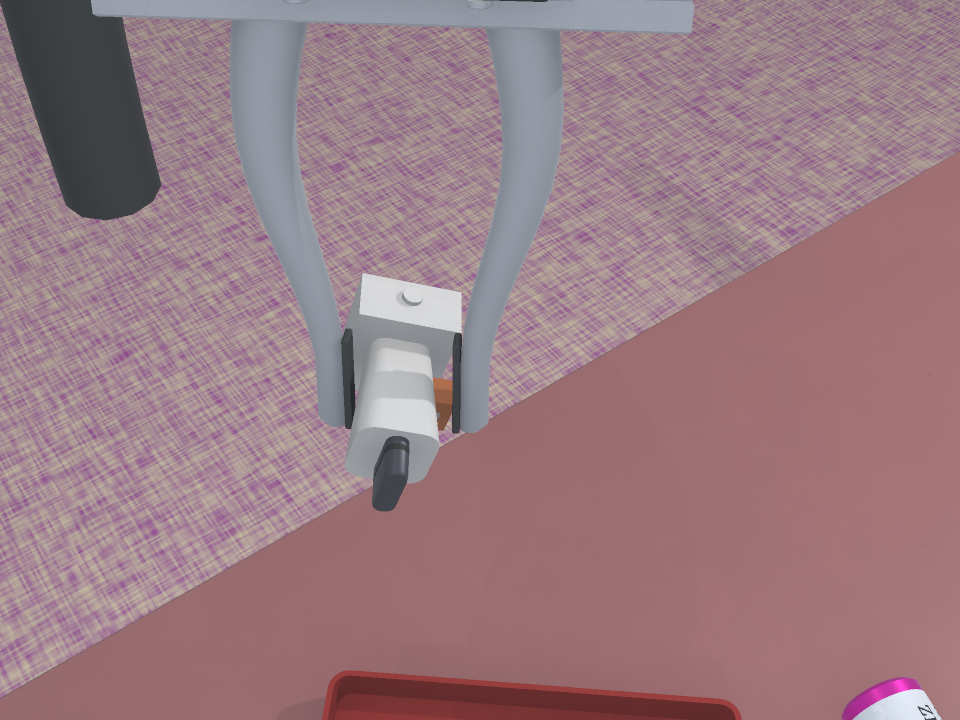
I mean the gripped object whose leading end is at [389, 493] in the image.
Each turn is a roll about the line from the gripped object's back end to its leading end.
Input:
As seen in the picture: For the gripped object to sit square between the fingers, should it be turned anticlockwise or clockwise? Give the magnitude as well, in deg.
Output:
anticlockwise, 17 degrees
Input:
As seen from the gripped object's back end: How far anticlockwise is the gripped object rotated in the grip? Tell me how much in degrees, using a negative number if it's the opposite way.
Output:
17
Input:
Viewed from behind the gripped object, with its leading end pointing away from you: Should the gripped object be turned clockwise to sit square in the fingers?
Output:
yes
